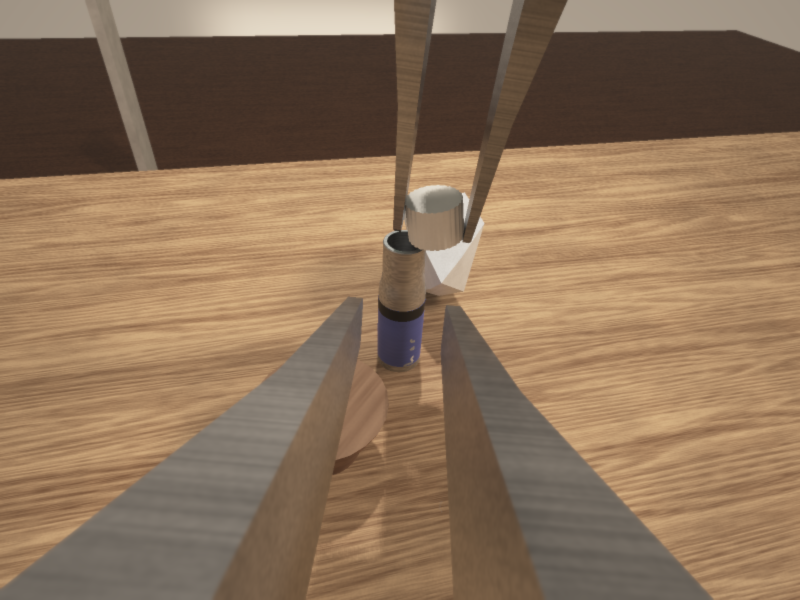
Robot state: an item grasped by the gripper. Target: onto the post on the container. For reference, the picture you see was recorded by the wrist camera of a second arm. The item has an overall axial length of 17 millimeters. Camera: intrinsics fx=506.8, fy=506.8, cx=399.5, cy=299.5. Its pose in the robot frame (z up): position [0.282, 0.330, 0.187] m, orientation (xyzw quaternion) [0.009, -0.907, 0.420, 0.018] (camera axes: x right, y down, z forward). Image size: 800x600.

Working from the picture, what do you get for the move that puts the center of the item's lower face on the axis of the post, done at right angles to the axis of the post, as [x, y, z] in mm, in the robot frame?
[12.5, -1.8, 0.0]

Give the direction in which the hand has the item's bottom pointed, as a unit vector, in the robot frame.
[-0.15, 0.02, -0.99]

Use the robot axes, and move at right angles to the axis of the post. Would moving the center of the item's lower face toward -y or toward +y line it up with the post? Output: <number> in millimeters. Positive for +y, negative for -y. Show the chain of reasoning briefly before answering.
Move to the right ≈ -12.6 mm, along [-1.00, 0.07, 0.00]
Move away from the viewer ≈ 0.9 mm, along [-0.07, -1.00, 0.00]
y: -12.6 × 0.07 + 0.9 × -1.0 = -1.8 mm
Answer: -1.8

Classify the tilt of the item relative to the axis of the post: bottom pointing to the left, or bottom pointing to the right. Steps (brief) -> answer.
Bottom at [436, 235]
10 mm back along its center line: [434, 213]
If it were straight, that would be at [438, 214]
The difference has a component of 3.8 px to the left
At about 2.53 px/mm, that's 3.8 / 2.53 = 1.5 mm
Its top leans asin(1.5 / 10) = 9° that way, so its bottom points to the right
Answer: right

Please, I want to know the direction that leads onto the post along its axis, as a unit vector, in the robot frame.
[0.00, 0.00, -1.00]

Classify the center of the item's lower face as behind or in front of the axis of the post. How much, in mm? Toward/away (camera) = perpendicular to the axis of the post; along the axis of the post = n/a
0.9 mm in front

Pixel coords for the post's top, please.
[405, 241]

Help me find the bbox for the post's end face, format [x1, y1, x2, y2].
[383, 229, 426, 253]

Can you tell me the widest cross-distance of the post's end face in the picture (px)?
44

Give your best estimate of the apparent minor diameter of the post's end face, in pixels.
24

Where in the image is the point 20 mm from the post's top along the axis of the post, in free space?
[407, 198]

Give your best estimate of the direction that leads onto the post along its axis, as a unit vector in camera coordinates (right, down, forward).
[-0.04, 0.76, 0.65]

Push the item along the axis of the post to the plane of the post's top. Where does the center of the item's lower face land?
[435, 244]
